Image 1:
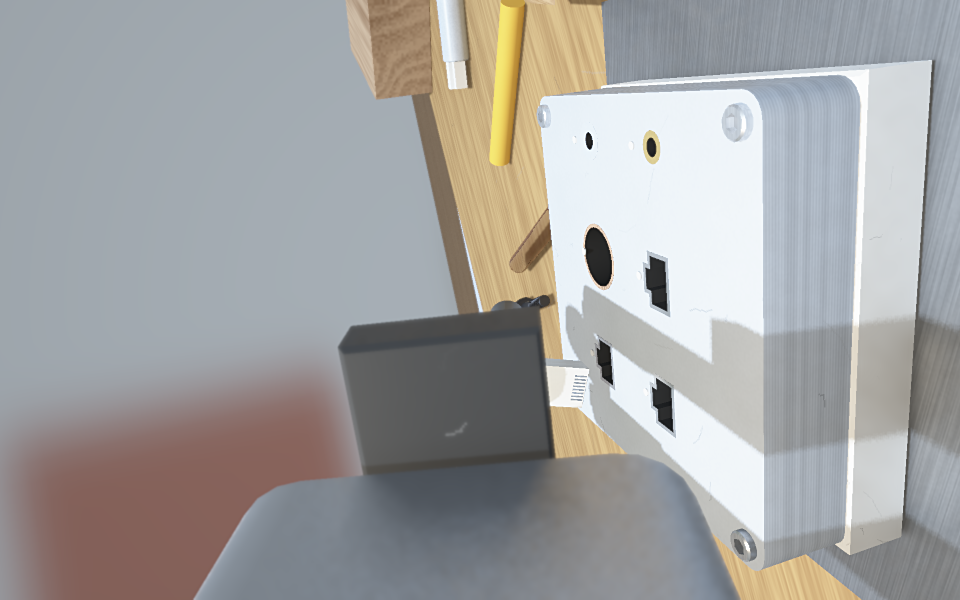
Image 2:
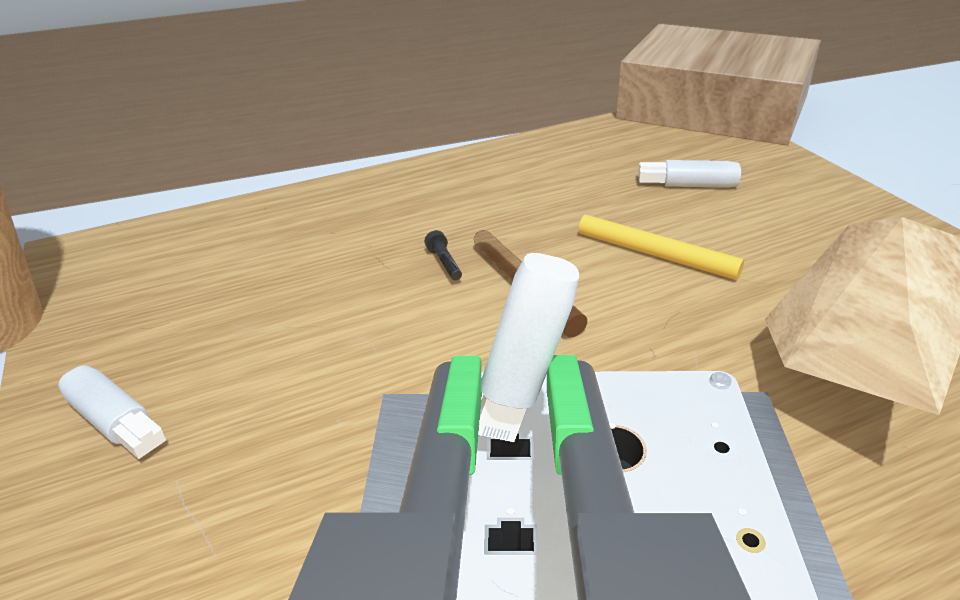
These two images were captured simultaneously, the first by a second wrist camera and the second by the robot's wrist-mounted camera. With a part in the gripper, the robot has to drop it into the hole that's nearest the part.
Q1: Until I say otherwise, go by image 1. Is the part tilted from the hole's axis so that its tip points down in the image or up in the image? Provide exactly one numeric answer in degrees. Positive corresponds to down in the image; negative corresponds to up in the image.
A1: +17
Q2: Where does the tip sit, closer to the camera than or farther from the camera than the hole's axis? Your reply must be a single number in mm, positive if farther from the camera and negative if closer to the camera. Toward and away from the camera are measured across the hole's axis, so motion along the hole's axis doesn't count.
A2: +1.5
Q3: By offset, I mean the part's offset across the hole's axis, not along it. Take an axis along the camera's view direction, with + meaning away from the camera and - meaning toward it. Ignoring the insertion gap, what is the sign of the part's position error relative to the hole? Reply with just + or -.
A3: +
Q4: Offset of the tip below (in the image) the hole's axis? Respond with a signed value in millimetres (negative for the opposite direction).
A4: +4.3
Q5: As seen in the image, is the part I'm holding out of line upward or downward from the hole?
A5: downward
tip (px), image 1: [582, 384]
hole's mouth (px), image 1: [606, 362]
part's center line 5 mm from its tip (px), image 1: [565, 383]
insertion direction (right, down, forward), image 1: [0.95, -0.20, 0.25]
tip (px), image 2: [494, 430]
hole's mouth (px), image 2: [510, 448]
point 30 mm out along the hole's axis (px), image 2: [509, 374]
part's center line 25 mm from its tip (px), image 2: [517, 364]
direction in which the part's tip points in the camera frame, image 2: [-0.24, 0.82, 0.52]
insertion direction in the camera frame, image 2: [0.04, 0.79, 0.61]
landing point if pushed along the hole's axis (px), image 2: [495, 449]
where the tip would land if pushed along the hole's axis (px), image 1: [608, 377]
